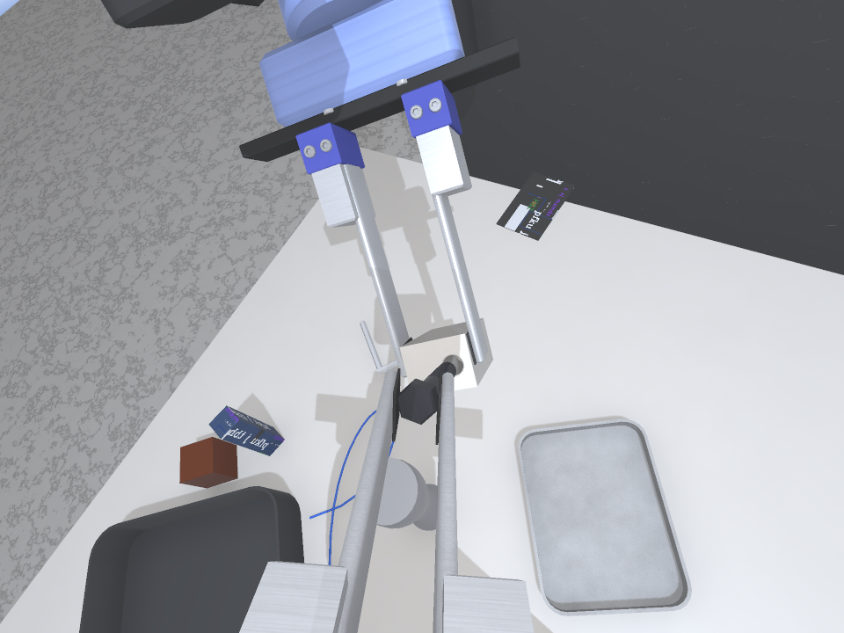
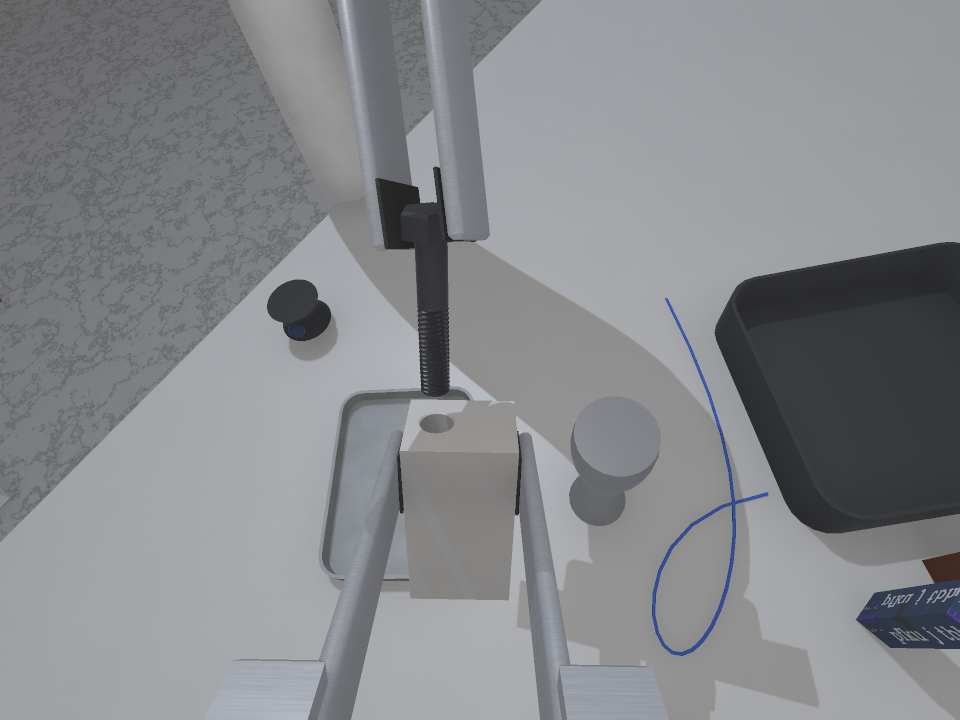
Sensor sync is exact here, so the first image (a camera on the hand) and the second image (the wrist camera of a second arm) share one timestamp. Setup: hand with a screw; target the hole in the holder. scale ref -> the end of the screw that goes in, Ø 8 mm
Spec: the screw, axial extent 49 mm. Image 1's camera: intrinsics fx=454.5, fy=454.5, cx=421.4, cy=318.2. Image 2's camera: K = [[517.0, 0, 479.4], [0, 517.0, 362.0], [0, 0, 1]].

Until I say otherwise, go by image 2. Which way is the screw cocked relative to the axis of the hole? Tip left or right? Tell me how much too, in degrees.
0.0 degrees
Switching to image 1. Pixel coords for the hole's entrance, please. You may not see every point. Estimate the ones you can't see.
(452, 365)
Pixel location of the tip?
(447, 370)
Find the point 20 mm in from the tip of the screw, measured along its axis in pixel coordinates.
(436, 382)
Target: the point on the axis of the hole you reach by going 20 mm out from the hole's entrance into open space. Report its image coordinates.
(442, 376)
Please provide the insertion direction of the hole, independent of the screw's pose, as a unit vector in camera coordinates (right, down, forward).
[0.27, -0.12, 0.96]
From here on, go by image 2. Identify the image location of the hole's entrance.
(436, 422)
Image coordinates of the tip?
(435, 389)
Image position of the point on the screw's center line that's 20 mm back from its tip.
(433, 322)
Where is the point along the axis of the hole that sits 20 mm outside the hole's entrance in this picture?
(435, 360)
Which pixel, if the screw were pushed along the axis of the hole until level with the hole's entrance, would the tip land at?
(436, 422)
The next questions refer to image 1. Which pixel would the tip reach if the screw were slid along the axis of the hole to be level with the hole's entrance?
(452, 365)
